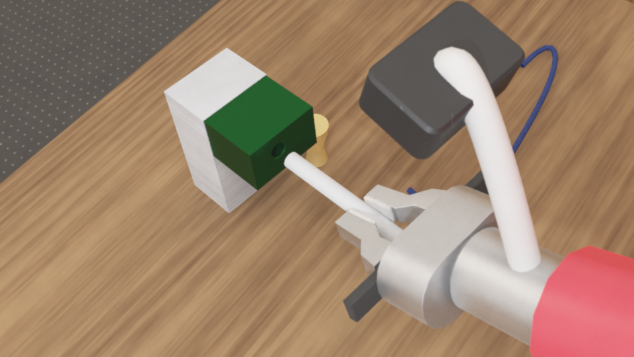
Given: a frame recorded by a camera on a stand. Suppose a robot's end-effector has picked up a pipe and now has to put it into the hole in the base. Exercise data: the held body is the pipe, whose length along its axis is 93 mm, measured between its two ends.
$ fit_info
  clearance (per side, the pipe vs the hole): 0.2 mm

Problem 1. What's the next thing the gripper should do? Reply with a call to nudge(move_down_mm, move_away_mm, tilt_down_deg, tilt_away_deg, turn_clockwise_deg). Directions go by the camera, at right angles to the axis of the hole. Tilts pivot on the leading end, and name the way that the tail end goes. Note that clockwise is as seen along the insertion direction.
nudge(-0.1, -0.1, 0, 0, 0)
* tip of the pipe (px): (290, 159)
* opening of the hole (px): (278, 150)
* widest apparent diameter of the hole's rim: 18 px
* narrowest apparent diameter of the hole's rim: 9 px
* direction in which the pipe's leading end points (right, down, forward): [-0.71, -0.52, 0.49]
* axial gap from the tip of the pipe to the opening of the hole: 10.2 mm
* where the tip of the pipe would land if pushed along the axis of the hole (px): (278, 150)
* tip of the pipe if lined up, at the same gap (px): (290, 159)
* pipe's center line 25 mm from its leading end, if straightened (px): (320, 181)
